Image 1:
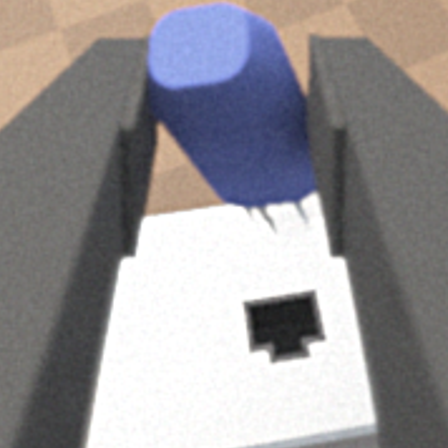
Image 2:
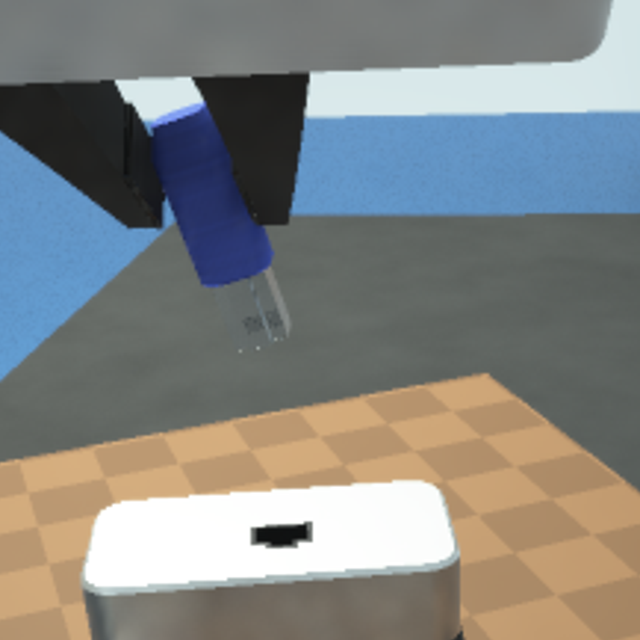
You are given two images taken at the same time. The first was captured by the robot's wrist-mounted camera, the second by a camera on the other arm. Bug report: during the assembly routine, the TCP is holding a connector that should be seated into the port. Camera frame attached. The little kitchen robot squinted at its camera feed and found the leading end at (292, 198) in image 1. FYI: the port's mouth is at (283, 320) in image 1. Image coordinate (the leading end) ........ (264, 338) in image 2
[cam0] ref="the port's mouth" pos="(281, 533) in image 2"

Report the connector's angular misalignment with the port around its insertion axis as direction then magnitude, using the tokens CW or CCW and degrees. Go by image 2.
CW 8.1
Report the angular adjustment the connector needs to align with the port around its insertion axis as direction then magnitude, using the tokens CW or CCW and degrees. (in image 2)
CCW 8.1
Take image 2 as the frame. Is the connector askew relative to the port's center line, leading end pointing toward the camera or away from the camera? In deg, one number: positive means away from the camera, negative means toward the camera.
0.8
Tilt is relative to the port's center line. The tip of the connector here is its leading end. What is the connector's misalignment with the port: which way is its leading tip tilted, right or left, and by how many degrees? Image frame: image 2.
Right, 15.4 degrees
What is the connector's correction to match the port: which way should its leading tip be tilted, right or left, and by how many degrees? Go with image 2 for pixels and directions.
Left, 15.4 degrees
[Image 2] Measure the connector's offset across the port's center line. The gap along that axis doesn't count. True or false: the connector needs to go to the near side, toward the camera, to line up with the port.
True
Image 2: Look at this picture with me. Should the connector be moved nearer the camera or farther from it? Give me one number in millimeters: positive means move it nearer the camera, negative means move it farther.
+3.3 mm
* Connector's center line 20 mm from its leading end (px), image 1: (259, 144)
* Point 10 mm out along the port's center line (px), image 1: (285, 301)
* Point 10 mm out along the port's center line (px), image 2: (277, 494)
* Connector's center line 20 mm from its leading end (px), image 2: (229, 247)
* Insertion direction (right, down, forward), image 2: [0.05, 0.85, 0.52]
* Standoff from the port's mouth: 44.7 mm
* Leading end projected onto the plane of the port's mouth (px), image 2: (281, 526)
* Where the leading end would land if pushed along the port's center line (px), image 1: (280, 301)
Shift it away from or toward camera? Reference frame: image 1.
Toward
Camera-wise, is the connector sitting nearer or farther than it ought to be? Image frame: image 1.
farther
